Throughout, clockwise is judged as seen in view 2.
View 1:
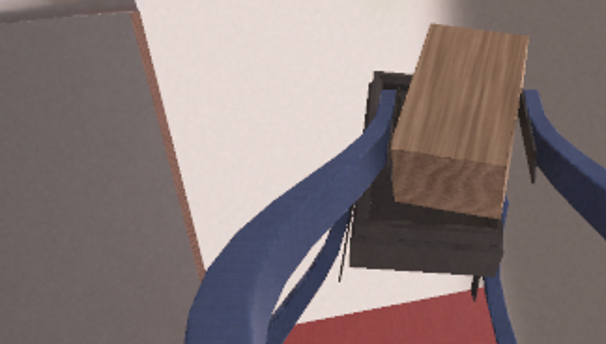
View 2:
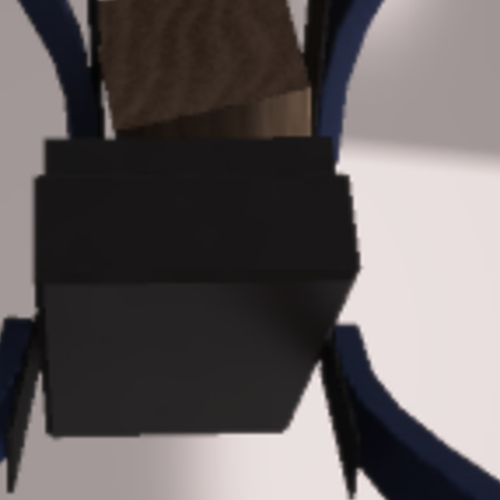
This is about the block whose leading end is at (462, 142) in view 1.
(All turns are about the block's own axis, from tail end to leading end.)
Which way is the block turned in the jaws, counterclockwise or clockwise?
counterclockwise
